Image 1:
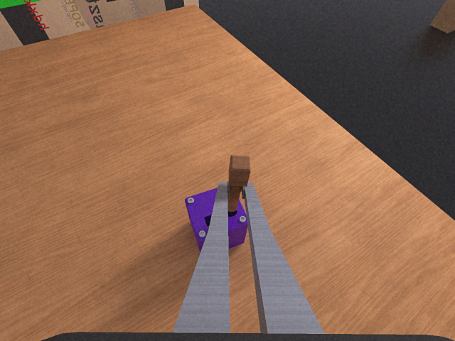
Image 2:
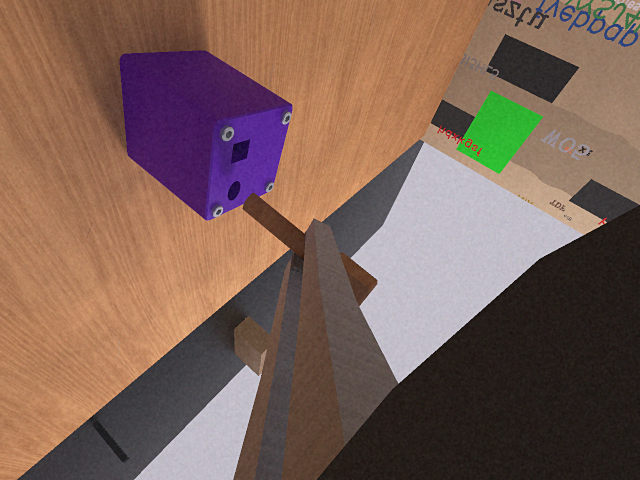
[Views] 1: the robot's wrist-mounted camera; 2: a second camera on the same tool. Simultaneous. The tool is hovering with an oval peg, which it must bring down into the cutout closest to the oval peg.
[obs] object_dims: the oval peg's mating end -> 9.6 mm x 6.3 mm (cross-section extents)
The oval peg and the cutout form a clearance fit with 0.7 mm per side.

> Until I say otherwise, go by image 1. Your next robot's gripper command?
Tilt the oval peg's rear end 3.0 degrees to the left and 3.1 degrees nearer to the camera, pivoting on its tip. Roll it 21.8 degrees anticlockwise, as seen from its rear end. Move the oval peg 0.5 mm further from the camera. Then push it straight in.
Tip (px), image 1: (231, 208)
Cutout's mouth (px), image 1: (231, 212)
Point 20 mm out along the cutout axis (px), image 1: (232, 202)
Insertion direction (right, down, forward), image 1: [-0.02, 0.56, 0.83]
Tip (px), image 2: (248, 201)
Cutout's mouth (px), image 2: (234, 190)
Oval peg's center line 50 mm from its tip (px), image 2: (334, 271)
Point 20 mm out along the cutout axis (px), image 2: (265, 215)
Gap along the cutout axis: 9.6 mm
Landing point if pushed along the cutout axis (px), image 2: (233, 189)
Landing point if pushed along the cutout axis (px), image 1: (231, 213)
